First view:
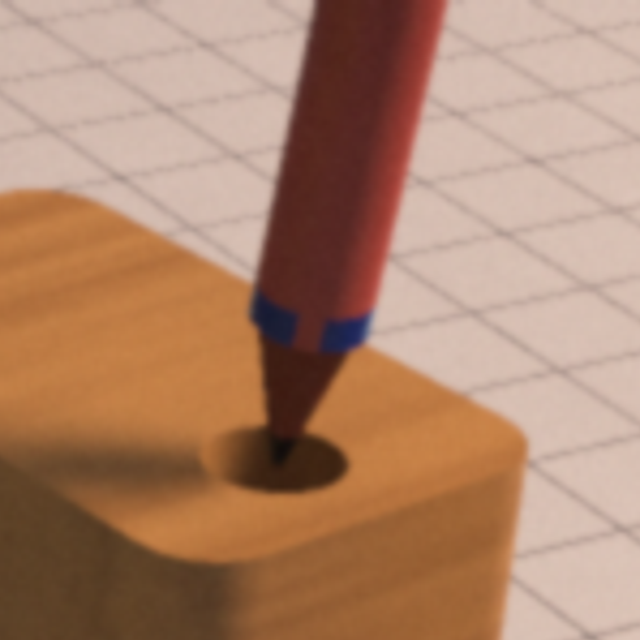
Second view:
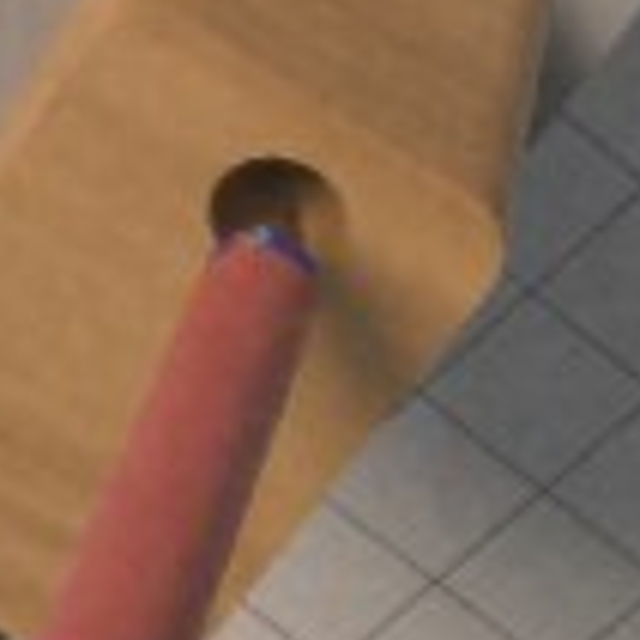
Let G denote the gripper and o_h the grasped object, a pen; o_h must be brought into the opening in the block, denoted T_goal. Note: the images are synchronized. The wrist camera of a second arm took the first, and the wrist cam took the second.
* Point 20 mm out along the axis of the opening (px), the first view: x=300, y=198
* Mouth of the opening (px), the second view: x=278, y=218
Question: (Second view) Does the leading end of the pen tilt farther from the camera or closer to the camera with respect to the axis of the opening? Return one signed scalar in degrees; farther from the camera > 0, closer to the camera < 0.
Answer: 6
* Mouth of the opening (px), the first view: x=274, y=459
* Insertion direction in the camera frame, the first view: [-0.03, 0.81, 0.58]
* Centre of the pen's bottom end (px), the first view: x=276, y=464
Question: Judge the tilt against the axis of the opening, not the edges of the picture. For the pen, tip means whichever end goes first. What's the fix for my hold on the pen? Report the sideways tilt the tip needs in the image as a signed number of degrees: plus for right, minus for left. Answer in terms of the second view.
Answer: -2°
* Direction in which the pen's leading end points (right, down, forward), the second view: [0.05, -0.40, 0.91]
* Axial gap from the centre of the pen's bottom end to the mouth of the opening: 0.000 m
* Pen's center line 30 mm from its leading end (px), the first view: x=365, y=73
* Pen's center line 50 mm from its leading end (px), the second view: x=141, y=587
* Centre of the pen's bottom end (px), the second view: x=290, y=215
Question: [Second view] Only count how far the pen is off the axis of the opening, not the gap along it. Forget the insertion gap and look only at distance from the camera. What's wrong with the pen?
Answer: Too close to the camera.
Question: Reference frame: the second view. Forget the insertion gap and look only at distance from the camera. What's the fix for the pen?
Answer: Move it away from the camera.
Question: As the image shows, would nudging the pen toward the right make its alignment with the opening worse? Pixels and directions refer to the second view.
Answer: Yes
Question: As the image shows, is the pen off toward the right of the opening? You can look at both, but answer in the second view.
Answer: Yes
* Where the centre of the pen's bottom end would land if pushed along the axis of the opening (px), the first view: x=276, y=466
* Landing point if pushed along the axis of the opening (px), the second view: x=291, y=214
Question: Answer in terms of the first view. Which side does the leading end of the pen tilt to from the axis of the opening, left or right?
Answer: Left
